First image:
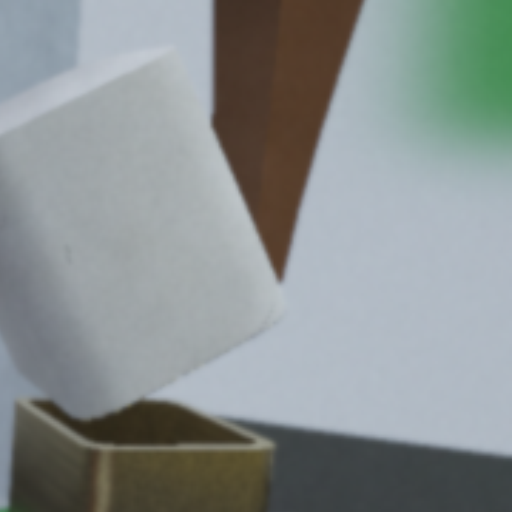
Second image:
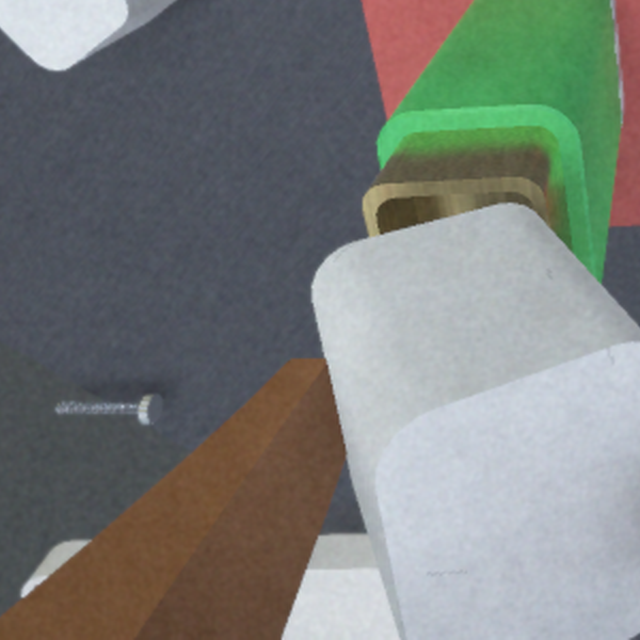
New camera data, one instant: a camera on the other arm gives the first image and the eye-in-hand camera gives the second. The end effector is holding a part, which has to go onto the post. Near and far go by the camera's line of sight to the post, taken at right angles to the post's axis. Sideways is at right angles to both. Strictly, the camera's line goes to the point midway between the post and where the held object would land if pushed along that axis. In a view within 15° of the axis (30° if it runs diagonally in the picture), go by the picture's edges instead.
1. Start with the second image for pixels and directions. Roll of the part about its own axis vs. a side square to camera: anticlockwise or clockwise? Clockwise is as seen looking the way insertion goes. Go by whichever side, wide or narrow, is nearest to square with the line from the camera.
Clockwise

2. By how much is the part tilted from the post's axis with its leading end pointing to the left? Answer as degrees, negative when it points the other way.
26

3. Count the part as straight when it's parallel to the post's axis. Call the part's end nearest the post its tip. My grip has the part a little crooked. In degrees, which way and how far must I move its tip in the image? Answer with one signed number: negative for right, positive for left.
-26°

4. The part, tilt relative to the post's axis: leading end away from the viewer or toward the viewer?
Away

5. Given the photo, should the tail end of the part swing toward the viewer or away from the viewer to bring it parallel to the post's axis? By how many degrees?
Away, 14°

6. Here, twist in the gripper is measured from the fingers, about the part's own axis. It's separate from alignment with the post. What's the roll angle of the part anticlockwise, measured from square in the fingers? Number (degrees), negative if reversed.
0

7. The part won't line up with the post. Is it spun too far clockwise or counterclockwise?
It's spun 3° too far clockwise.
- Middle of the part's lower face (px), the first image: (143, 341)
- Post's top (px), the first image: (136, 420)
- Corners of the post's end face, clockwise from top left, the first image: (8, 395), (174, 397), (285, 448), (88, 450)
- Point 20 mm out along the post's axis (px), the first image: (147, 267)
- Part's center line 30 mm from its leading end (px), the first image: (48, 134)
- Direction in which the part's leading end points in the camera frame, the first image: [0.42, 0.88, 0.20]
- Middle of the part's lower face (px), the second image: (448, 355)
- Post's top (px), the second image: (470, 291)
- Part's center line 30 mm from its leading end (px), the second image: (530, 506)
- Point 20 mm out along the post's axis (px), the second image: (436, 387)
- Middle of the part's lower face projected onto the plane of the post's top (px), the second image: (464, 309)
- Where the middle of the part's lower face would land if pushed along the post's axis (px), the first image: (137, 416)
